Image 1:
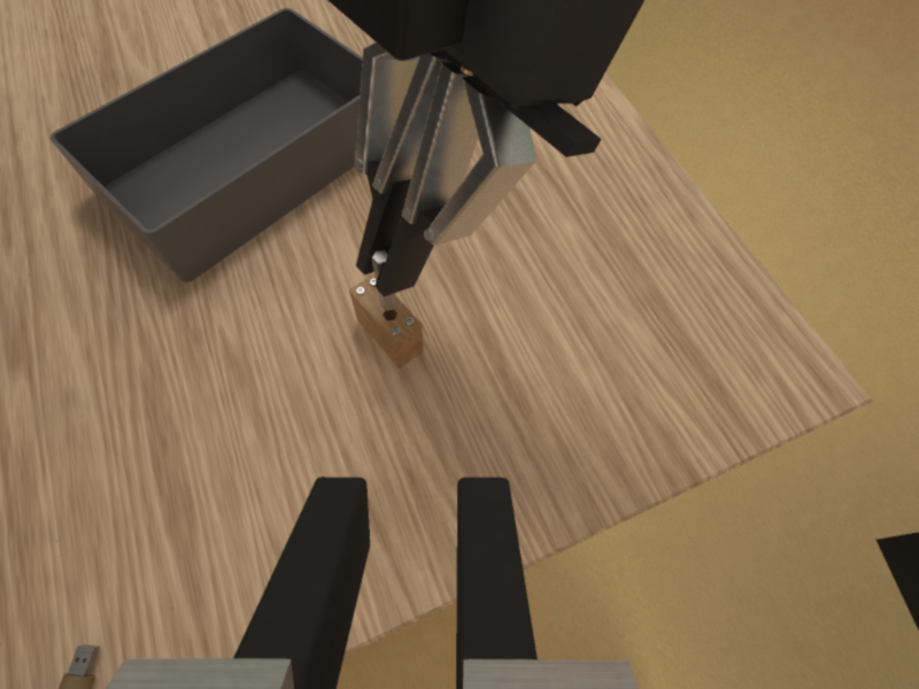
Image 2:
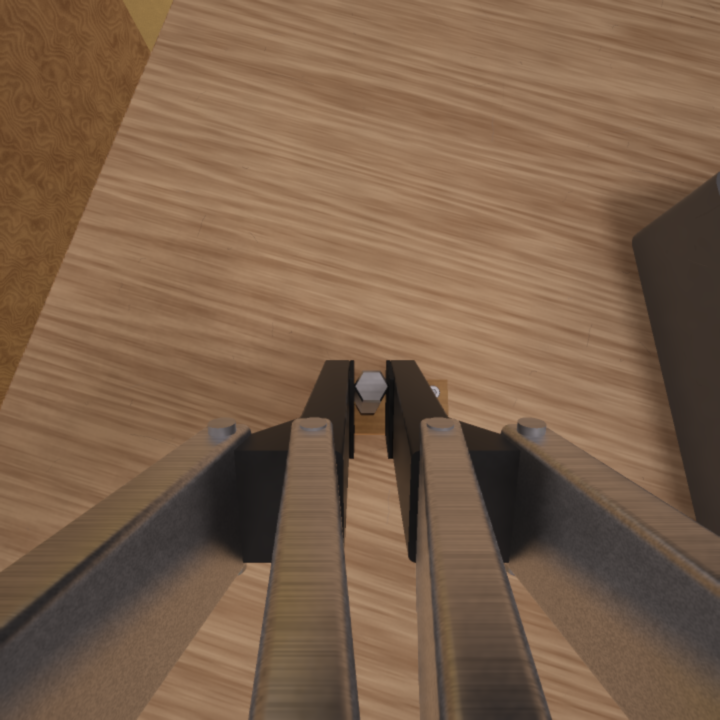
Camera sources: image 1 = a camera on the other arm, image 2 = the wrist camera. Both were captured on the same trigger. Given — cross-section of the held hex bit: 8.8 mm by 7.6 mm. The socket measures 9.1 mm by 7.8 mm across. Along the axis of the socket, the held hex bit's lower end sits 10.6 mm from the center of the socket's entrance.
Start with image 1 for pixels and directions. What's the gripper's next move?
It's lined up and straight, so push it straight in.
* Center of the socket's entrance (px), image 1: (390, 314)
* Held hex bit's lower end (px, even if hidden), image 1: (388, 305)
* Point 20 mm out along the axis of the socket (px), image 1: (387, 296)
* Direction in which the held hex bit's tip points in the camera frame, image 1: [-0.03, 0.45, 0.89]
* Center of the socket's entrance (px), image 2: (367, 404)
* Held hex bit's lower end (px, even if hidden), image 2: (367, 401)
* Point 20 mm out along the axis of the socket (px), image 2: (368, 399)
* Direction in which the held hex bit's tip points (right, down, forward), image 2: [0.00, 0.17, 0.99]
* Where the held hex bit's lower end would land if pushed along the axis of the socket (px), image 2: (367, 404)
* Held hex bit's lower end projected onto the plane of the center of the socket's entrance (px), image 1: (390, 314)
